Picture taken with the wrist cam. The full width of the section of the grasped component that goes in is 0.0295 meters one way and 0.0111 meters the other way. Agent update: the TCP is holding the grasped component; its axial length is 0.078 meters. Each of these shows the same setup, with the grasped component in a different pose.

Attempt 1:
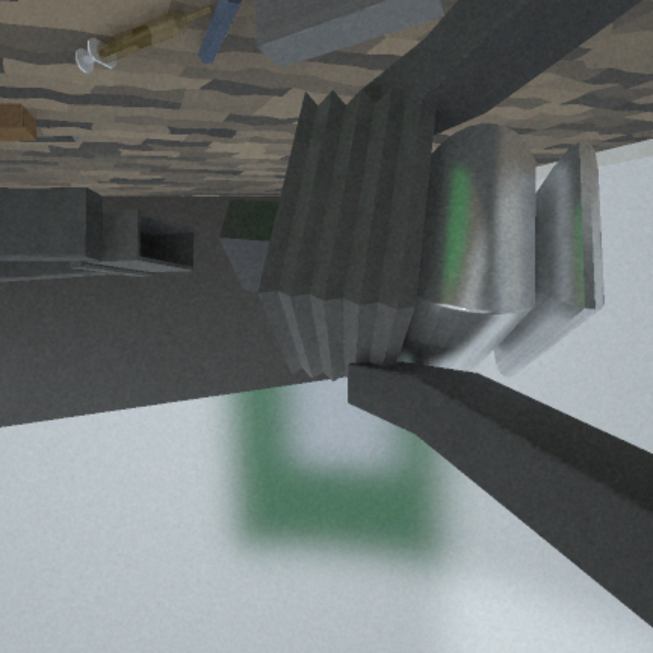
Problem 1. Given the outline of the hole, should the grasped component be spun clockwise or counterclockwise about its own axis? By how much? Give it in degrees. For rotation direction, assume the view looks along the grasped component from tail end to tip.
counterclockwise, 23°
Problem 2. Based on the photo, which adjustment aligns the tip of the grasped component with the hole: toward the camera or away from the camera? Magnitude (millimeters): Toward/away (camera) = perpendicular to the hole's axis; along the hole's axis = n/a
away, 4.3 mm
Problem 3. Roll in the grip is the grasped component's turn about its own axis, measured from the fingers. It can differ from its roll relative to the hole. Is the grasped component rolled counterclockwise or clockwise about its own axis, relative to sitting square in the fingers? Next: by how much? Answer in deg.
clockwise, 23°
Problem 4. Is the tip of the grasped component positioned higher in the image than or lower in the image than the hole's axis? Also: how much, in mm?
lower, 2.8 mm
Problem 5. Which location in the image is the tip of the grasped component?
(236, 249)
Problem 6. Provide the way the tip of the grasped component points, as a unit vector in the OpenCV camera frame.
[-0.94, -0.13, 0.33]

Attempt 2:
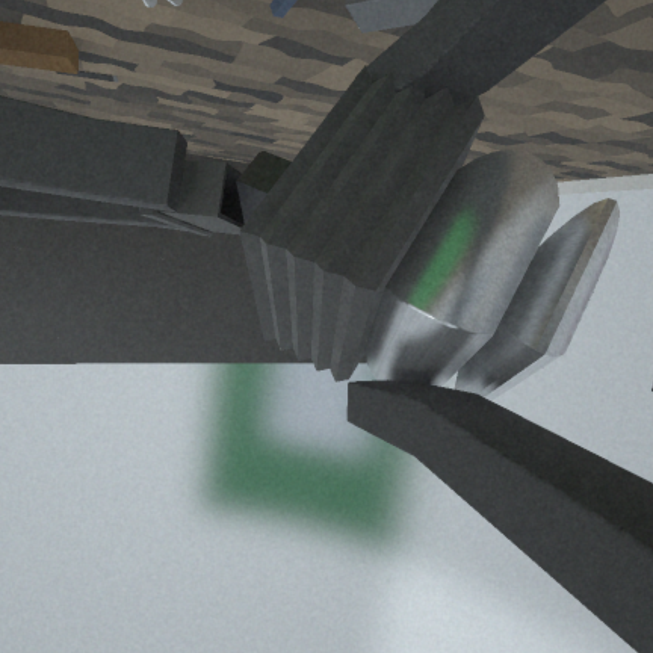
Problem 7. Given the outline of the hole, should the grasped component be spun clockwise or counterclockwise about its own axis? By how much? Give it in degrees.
counterclockwise, 28°
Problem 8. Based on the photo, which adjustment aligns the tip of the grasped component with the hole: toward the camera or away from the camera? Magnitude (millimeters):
away, 2.7 mm
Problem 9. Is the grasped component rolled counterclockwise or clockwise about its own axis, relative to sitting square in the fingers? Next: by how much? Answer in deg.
clockwise, 28°
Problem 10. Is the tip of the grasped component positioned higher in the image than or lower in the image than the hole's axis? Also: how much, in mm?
higher, 0.6 mm
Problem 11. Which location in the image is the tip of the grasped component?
(253, 202)
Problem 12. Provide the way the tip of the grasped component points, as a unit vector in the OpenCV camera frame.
[-0.80, -0.46, 0.37]

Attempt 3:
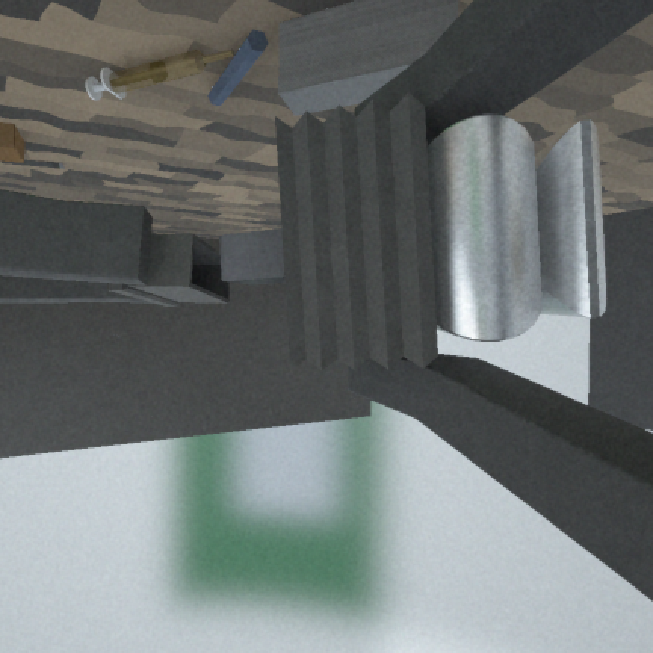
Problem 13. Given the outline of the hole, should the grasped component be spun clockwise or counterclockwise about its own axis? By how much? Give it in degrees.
clockwise, 8°
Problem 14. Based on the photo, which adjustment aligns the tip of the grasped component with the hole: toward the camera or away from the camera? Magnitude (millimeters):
away, 6.7 mm
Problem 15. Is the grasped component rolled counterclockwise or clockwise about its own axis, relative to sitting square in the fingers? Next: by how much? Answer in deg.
counterclockwise, 2°
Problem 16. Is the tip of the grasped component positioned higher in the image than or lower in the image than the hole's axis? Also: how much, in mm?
higher, 2.6 mm
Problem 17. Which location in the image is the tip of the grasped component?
(234, 263)
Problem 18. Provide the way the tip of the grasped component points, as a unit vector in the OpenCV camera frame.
[-0.96, 0.06, 0.27]

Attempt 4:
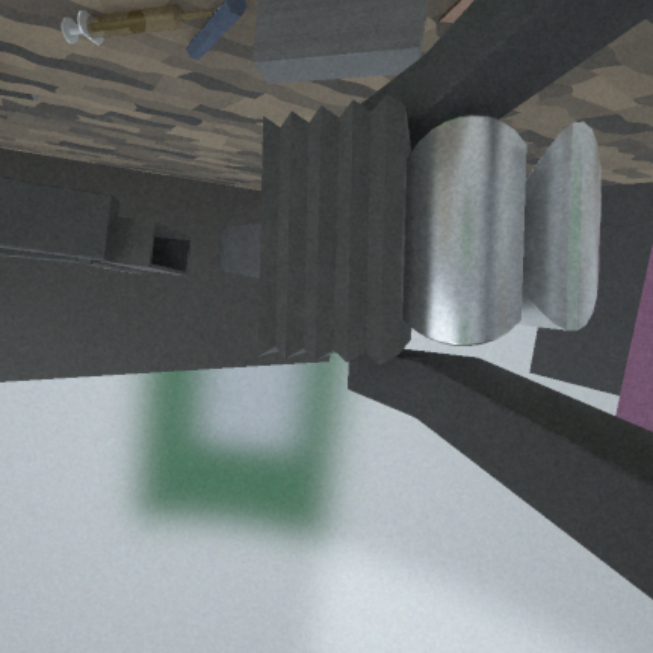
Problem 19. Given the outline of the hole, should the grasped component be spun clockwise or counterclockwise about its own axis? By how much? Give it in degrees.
0°
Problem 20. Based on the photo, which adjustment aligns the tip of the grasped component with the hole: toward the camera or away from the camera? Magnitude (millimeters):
away, 14.3 mm
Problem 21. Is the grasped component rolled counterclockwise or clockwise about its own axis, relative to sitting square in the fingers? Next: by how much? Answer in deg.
0°
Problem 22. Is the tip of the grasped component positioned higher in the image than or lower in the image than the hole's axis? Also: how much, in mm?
higher, 0.8 mm
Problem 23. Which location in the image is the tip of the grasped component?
(240, 255)
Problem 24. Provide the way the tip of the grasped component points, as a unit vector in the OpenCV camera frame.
[-0.90, -0.02, 0.43]

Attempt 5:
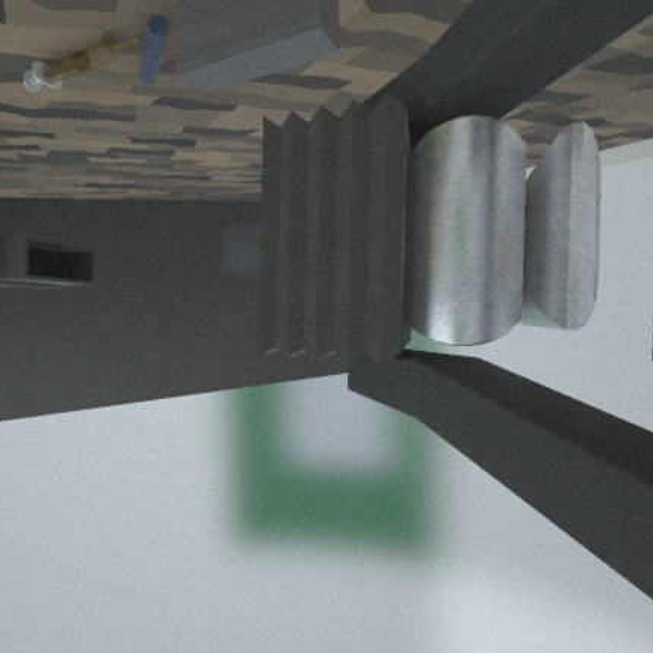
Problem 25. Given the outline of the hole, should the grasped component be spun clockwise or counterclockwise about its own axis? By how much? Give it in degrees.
0°
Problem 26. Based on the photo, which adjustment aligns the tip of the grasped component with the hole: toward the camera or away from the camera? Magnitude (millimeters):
0.0 mm
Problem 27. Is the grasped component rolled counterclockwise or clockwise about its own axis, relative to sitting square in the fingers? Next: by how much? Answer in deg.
0°
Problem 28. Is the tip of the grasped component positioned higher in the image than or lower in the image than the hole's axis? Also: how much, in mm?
0.0 mm
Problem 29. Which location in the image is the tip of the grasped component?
(240, 255)
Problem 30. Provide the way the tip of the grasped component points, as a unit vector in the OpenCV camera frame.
[-0.90, -0.02, 0.43]

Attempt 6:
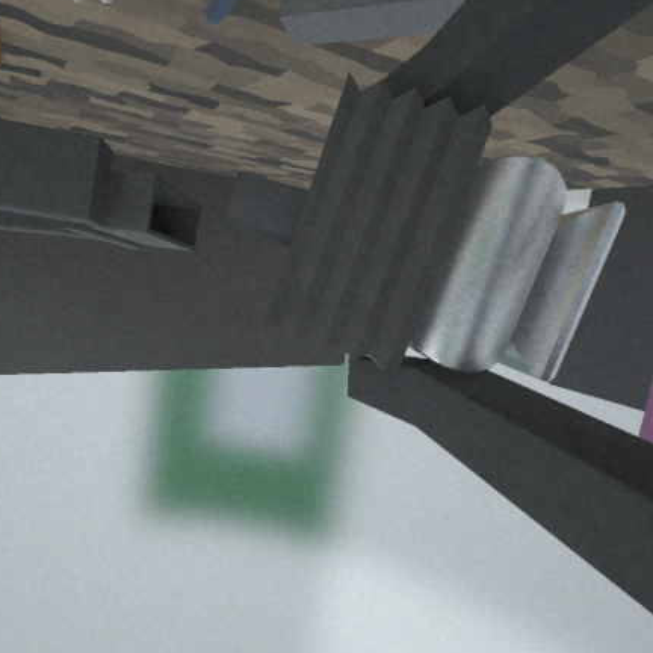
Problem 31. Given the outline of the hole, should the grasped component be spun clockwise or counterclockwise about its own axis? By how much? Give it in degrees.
clockwise, 2°
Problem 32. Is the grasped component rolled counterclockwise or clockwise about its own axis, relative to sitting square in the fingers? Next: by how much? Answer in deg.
counterclockwise, 4°
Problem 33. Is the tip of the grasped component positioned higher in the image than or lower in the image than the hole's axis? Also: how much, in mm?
higher, 5.0 mm
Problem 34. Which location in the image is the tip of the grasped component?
(239, 205)
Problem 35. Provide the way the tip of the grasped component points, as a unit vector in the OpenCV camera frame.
[-0.94, -0.32, 0.14]

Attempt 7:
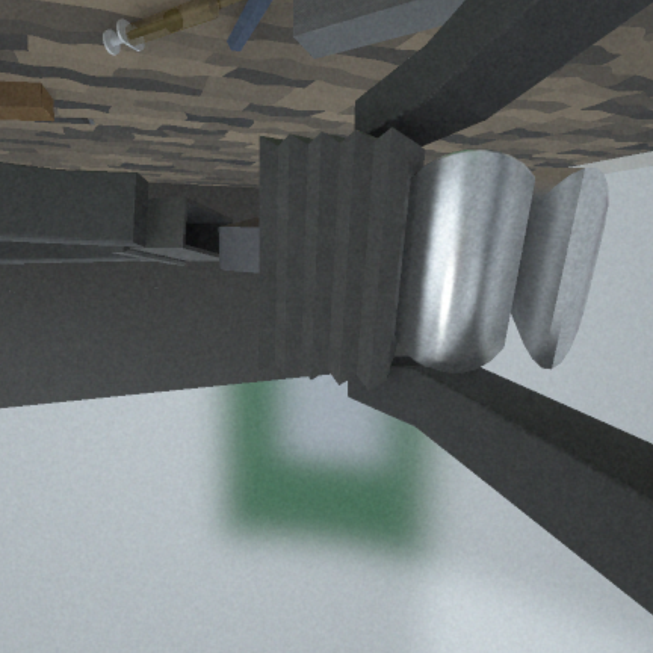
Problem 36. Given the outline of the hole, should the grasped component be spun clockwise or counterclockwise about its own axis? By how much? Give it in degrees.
clockwise, 17°
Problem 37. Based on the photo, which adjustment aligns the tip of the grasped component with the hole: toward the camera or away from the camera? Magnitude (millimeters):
away, 5.1 mm
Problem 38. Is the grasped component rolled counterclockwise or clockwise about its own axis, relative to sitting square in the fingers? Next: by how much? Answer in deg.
counterclockwise, 17°
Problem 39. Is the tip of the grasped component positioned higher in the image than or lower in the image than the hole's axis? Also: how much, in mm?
lower, 2.3 mm
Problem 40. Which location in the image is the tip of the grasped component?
(241, 240)
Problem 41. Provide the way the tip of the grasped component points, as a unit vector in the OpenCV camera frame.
[-0.90, -0.11, 0.43]

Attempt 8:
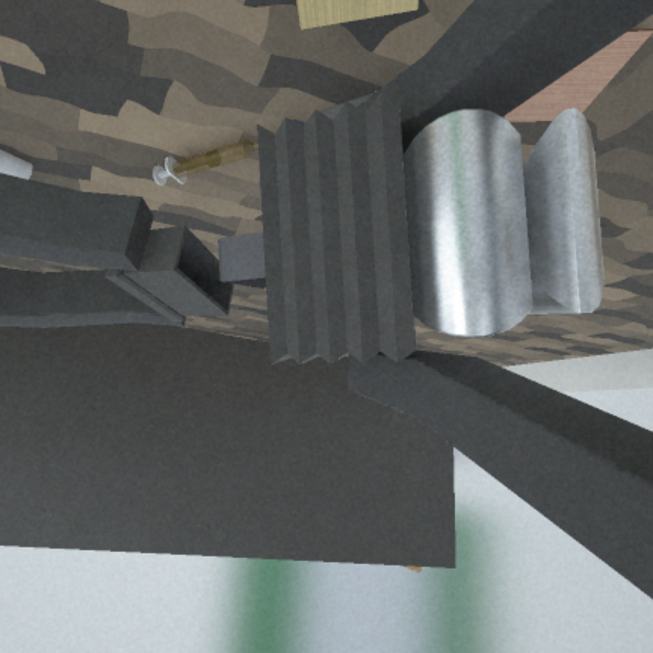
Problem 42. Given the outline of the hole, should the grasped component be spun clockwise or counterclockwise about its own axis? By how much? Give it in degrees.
clockwise, 22°
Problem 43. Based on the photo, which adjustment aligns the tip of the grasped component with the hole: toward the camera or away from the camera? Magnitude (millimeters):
away, 3.2 mm
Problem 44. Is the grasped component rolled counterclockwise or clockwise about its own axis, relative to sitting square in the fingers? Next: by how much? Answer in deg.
0°
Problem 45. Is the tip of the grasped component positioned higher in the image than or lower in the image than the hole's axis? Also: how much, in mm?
higher, 1.7 mm
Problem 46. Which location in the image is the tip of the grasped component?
(239, 266)
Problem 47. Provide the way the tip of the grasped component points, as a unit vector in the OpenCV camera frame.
[-0.91, 0.06, 0.41]
